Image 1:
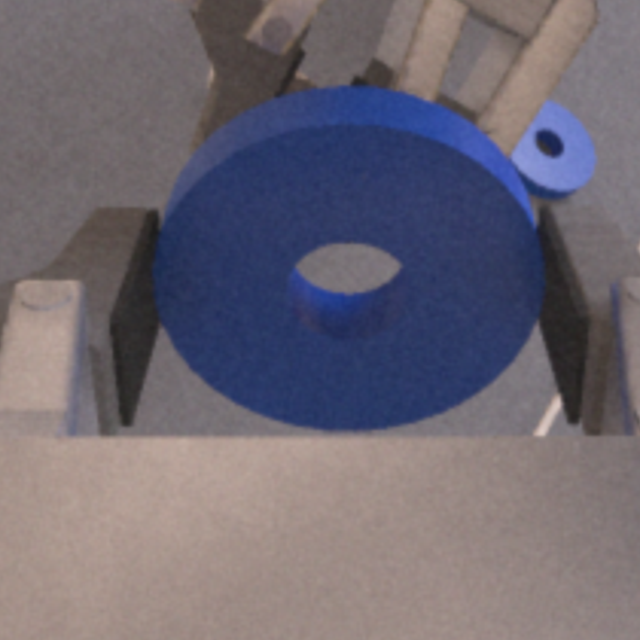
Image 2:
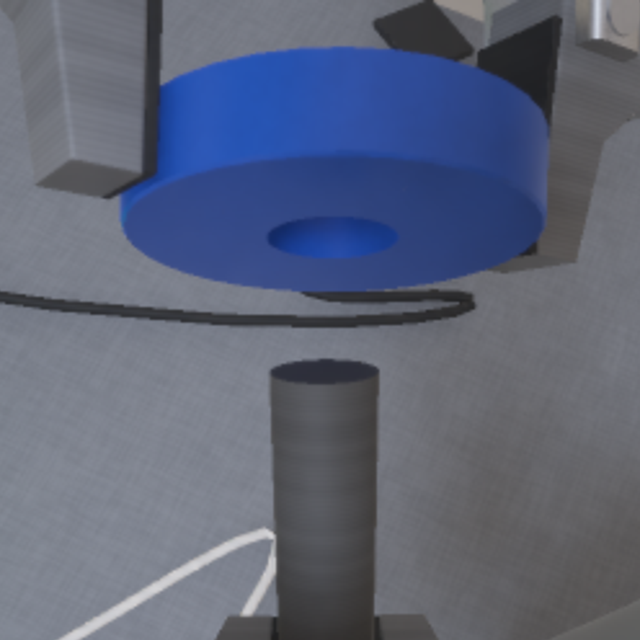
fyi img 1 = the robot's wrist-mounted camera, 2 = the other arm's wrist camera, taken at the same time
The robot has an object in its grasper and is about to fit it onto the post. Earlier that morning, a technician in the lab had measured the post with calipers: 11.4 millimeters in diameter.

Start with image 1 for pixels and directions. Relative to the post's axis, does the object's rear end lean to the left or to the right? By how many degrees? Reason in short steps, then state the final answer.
Leading end at (348, 247)
10 mm back along its center line: (348, 304)
If it were straight, that would be at (368, 276)
The difference has a component of 18.1 px to the left
At about 9.37 px/mm, that's 18.1 / 9.37 = 1.9 mm
Its rear end leans asin(1.9 / 10) = 11° that way, so its leading end points to the right
Answer: 11° left

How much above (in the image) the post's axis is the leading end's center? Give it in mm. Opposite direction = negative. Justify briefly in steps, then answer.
Leading end at (348, 247), post at (345, 199)
Gap along the axis ≈ 12.4 mm
Pushed straight on, it lands at (327, 218)
Its miss has a component of 17.4 px toward the bottom of the picture
Scale that way ≈ 7.82 px/mm
Offset = 17.4 / 7.82 = 2.2 mm
Answer: -2.2

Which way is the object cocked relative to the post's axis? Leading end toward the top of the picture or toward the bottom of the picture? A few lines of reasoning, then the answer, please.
Leading end at (348, 247)
10 mm back along its center line: (348, 304)
If it were straight, that would be at (368, 276)
The difference has a component of 30.1 px toward the bottom of the picture
At about 9.08 px/mm, that's 30.1 / 9.08 = 3.3 mm
Its rear end leans asin(3.3 / 10) = 19° that way, so its leading end points toward the top of the picture
Answer: Up

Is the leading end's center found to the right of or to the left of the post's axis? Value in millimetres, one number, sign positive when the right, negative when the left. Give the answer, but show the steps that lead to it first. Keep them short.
Leading end at (348, 247), post at (345, 199)
Gap along the axis ≈ 12.4 mm
Pushed straight on, it lands at (327, 218)
Its miss has a component of 18.0 px to the left
Scale that way ≈ 7.96 px/mm
Offset = 18.0 / 7.96 = 2.3 mm
Answer: -2.3
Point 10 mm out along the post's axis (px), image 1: (363, 221)
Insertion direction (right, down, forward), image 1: [-0.20, -0.23, 0.95]
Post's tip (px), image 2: (324, 371)
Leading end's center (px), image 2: (332, 238)
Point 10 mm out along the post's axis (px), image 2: (323, 268)
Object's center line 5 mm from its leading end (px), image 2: (332, 187)
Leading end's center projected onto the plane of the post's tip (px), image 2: (332, 364)
